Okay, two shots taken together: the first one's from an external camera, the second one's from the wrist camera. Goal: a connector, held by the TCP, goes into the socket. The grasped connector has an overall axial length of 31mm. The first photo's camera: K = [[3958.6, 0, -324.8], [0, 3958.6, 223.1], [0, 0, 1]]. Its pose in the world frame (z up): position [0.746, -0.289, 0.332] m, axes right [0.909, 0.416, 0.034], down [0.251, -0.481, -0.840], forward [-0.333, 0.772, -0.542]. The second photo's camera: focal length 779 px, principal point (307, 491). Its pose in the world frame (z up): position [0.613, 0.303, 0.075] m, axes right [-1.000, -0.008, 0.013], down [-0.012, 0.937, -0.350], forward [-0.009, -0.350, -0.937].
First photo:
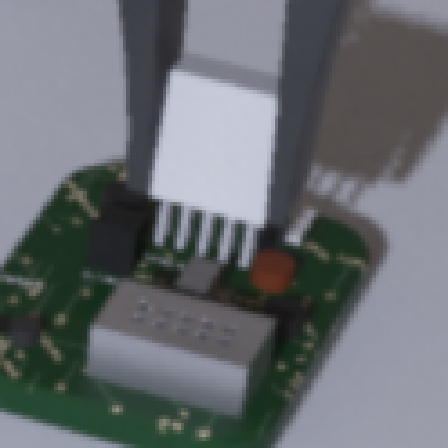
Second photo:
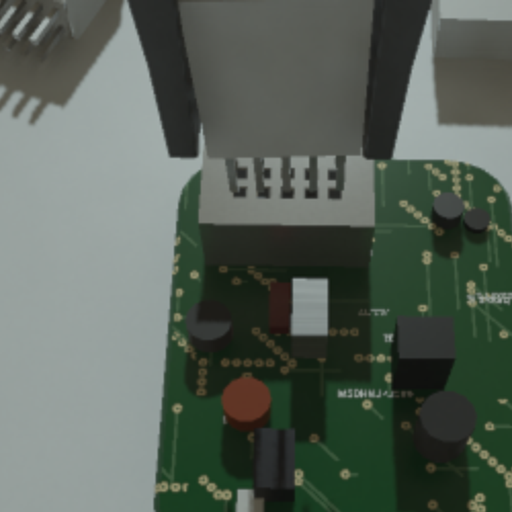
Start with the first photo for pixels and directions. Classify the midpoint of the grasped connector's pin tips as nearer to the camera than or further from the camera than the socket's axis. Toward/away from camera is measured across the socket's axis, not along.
further
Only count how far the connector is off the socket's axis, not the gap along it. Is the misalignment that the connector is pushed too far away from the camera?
Yes
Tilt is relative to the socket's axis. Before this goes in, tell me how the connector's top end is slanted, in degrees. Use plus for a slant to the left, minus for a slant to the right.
-2.6°
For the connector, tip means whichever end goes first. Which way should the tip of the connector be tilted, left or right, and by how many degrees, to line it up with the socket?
Right, 2.6 degrees
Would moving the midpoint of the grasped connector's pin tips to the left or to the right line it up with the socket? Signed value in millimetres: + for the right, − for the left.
-1.7
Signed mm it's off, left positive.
-1.7 mm
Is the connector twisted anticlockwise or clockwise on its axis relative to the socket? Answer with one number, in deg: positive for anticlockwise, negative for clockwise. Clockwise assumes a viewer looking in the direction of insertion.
1.5
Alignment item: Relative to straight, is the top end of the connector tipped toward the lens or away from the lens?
The top end is tipped 4.5° away from the lens.
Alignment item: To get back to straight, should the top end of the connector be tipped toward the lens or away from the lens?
The top end should be tipped 4.5° toward the lens.
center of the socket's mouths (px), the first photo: (184, 322)
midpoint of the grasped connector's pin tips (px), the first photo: (204, 248)
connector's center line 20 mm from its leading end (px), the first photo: (224, 137)
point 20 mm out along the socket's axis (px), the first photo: (197, 216)
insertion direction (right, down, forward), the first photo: [-0.03, 0.84, 0.54]
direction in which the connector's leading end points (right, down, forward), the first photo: [-0.09, 0.87, 0.48]
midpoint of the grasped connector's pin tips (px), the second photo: (287, 176)
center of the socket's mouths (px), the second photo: (287, 183)
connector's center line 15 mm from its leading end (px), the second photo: (282, 90)
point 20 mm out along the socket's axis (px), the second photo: (285, 66)
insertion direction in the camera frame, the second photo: [-0.01, 0.35, 0.94]
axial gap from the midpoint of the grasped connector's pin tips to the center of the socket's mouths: 9.5 mm
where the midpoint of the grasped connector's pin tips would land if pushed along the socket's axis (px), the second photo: (287, 224)
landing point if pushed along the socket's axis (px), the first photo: (198, 299)
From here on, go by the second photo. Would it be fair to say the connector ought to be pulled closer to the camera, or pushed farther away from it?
pushed
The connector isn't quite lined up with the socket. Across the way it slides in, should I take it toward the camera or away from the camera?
away
